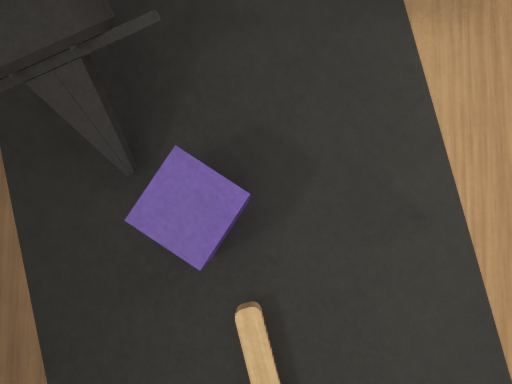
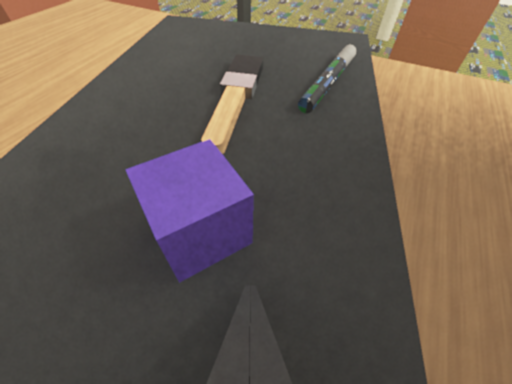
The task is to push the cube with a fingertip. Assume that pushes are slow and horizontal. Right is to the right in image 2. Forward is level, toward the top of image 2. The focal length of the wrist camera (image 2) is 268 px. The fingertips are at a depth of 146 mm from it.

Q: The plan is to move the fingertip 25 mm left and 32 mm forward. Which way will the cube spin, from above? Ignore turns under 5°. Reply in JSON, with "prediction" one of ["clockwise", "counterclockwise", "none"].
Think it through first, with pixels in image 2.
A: The push goes from [250, 296] to [210, 243].
In image 2, it goes mostly up.
The center of mass is at [194, 209]. Projected to the push's height, it's at [199, 227].
The push's line passes through the center of mass.
Pushing up, through the center of mass, slides it with almost no turn.
Answer: {"prediction": "none"}

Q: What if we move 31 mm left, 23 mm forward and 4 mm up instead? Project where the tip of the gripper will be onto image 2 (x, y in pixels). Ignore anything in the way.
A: [197, 253]

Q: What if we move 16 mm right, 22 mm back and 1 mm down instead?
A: [281, 342]

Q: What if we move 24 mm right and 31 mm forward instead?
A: [288, 245]

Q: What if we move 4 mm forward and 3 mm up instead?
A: [250, 286]
